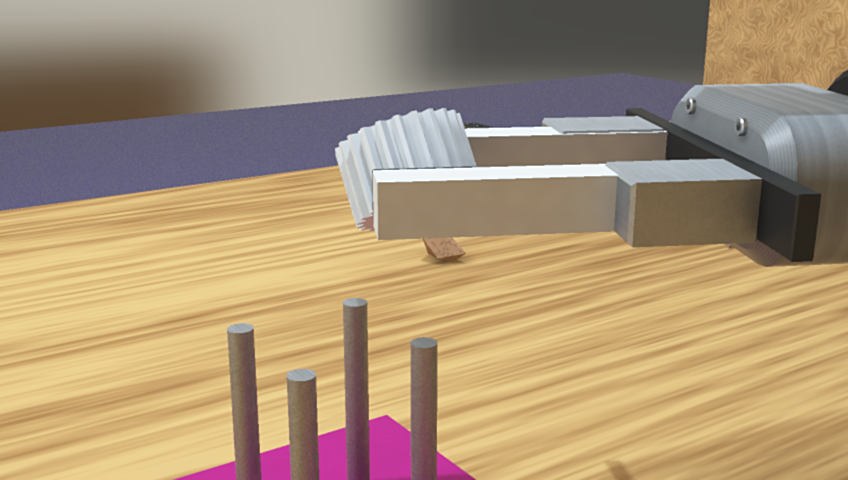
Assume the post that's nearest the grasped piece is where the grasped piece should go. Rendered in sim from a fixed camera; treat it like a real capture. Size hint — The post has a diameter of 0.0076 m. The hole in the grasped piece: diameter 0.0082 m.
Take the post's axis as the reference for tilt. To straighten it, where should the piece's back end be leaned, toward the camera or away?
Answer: It should be leaned toward the camera.
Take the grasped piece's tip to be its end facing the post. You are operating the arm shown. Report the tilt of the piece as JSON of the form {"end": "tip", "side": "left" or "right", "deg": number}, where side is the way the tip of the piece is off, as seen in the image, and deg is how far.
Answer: {"end": "tip", "side": "right", "deg": 17}
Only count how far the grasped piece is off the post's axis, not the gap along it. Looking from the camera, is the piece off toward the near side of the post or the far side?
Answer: Far side
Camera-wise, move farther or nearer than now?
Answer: Nearer
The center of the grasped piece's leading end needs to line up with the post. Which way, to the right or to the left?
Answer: right
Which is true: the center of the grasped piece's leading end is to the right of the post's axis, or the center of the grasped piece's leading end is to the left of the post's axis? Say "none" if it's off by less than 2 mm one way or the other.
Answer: none
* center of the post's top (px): [424, 342]
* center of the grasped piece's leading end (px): [420, 208]
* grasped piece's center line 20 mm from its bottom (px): [399, 140]
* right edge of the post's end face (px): [437, 342]
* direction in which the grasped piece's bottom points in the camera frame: [0.28, 0.94, -0.17]
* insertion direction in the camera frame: [0.00, 0.96, 0.29]
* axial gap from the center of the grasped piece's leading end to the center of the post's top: 37.0 mm
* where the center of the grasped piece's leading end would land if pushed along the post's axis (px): [420, 335]
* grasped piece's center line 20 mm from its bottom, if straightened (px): [420, 135]
